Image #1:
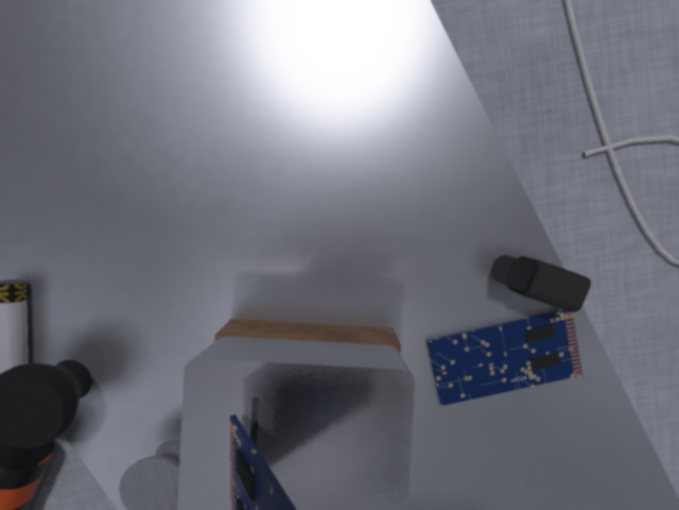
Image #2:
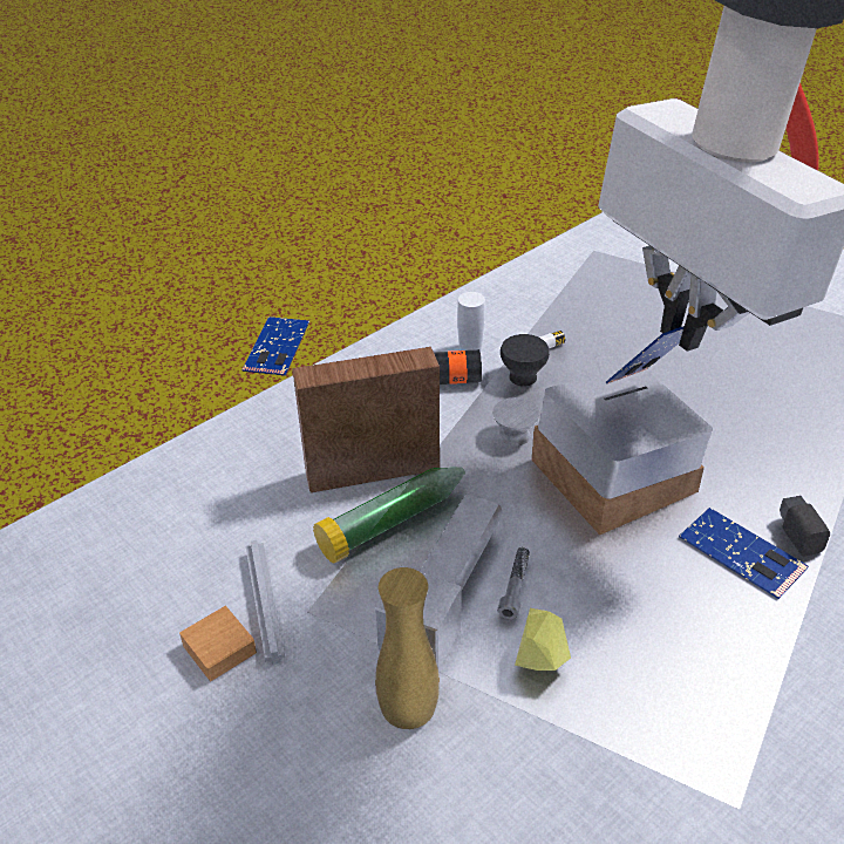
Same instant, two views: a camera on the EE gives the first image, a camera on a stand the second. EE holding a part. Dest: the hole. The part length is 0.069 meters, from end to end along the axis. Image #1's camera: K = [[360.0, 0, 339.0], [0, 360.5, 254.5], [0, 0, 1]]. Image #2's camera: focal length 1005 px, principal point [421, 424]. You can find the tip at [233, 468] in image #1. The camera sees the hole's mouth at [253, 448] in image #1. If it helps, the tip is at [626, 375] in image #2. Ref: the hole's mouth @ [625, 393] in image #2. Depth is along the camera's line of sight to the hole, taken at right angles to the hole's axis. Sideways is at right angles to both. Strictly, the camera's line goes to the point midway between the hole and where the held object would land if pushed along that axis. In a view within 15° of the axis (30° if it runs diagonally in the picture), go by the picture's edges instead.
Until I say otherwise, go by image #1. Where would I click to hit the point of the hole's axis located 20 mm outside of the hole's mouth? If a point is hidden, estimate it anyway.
[236, 488]
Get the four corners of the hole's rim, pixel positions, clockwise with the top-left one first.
[252, 397], [259, 397], [254, 498], [247, 498]
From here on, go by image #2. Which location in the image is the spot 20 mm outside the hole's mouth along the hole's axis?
[632, 367]
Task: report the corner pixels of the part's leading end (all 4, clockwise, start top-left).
[605, 382], [646, 367], [647, 369], [606, 384]
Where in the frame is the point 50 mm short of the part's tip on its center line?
[667, 341]
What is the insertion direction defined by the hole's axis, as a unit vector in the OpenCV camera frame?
[-0.08, 0.78, 0.62]
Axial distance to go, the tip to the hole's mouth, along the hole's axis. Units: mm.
11.5 mm
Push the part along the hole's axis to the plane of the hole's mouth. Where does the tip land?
[622, 390]
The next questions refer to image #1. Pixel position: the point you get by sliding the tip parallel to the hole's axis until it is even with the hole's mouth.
[243, 447]
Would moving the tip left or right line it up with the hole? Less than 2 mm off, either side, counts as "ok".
right
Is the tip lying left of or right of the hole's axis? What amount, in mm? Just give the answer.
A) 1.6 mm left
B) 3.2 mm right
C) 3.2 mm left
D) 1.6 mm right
C
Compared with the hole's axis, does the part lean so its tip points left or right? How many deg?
left, 29°
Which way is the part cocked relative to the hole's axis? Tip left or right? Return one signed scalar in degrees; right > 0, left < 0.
-29
